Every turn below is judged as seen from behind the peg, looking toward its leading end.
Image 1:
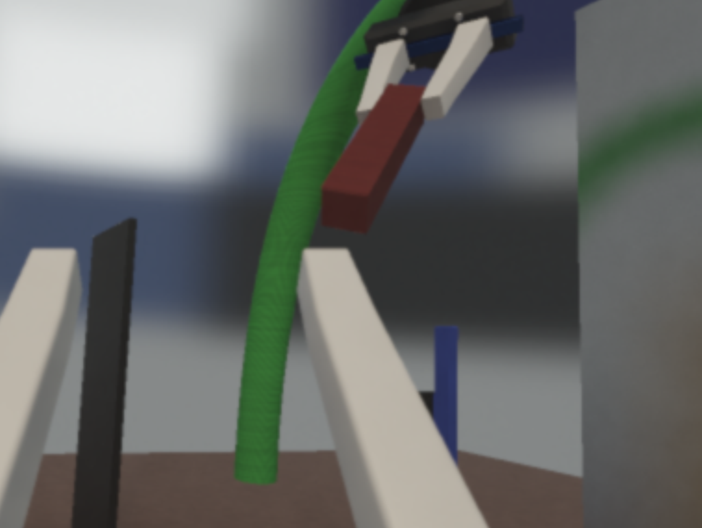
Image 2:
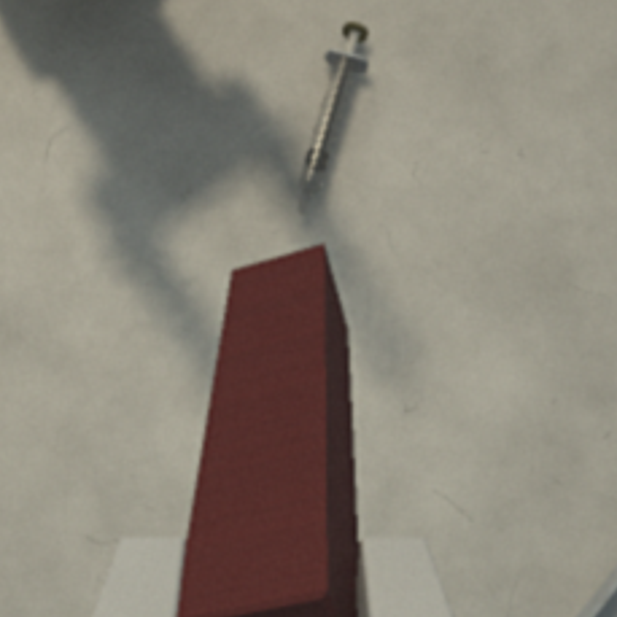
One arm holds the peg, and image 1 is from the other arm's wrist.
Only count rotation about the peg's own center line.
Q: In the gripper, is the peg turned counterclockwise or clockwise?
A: Counterclockwise

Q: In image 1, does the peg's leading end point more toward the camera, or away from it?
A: Toward
